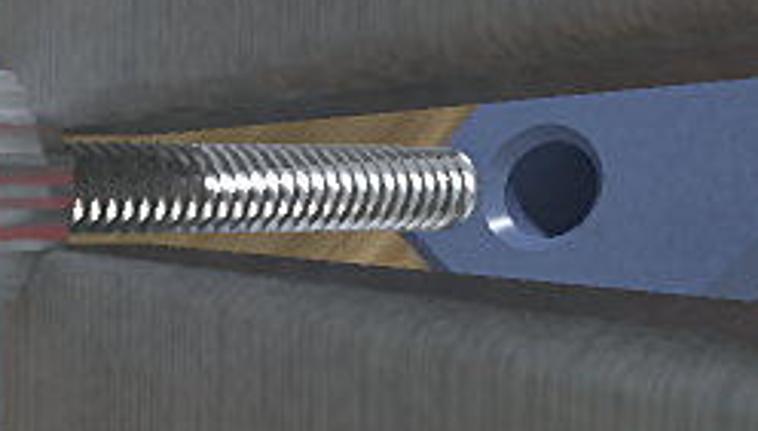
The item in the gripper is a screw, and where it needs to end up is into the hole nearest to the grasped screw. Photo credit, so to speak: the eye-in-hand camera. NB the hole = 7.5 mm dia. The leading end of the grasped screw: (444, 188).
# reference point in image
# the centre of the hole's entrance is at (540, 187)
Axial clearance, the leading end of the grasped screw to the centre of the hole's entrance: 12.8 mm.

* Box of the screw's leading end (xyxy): [409, 147, 482, 229]
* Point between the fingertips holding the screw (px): (74, 189)
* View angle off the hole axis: 37°
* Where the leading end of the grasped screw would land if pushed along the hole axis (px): (565, 218)
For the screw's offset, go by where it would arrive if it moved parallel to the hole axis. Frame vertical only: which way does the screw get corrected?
Toward the top
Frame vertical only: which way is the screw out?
Toward the bottom
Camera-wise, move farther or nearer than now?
Farther
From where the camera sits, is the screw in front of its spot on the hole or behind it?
in front
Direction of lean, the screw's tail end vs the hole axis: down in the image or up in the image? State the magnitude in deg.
10° down
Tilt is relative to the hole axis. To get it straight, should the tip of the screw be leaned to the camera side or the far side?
Lean it 3° to the camera side.
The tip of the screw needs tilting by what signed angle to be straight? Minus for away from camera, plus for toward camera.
+3°
